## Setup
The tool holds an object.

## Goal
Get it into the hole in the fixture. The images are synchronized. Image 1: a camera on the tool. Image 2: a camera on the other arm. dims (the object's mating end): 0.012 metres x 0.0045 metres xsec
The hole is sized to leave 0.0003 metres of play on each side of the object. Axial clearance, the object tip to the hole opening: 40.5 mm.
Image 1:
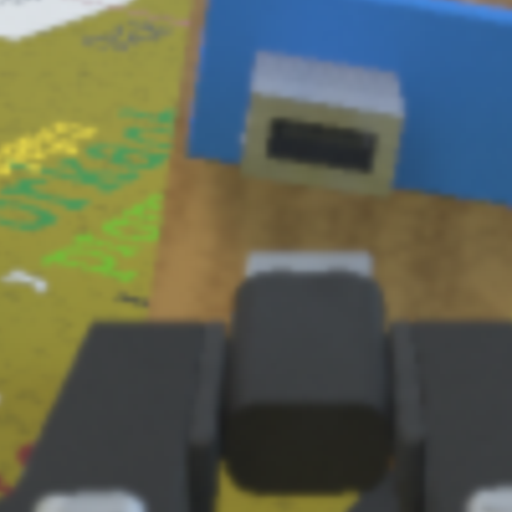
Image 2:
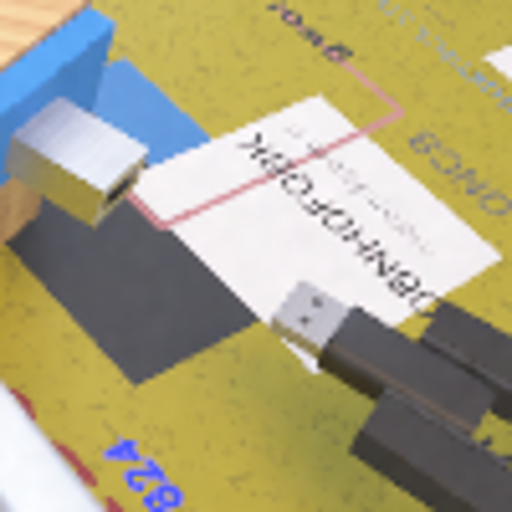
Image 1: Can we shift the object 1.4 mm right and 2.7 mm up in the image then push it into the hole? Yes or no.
No. Turn the object 8.3° clockwise, as seen from its tail end. Then make that move, and guide it straight in.
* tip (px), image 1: (309, 274)
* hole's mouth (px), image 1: (321, 145)
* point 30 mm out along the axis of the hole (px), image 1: (322, 218)
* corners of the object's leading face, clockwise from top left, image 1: (248, 252), (371, 253), (370, 296), (248, 296)
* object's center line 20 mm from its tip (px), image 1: (309, 342)
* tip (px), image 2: (284, 303)
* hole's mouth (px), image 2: (121, 187)
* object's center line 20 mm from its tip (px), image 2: (369, 355)
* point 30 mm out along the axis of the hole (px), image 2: (245, 263)
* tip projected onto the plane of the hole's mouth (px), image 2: (115, 200)
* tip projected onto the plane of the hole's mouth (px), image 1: (310, 168)
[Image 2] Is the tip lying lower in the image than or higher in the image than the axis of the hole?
lower
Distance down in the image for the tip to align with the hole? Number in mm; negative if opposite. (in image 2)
-2.7
